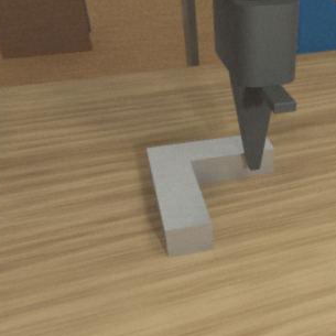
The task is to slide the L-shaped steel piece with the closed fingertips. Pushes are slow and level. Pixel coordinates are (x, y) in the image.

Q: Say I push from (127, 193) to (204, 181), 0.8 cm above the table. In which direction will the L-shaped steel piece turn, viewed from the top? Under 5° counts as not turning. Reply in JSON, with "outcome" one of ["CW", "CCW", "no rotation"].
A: {"outcome": "no rotation"}
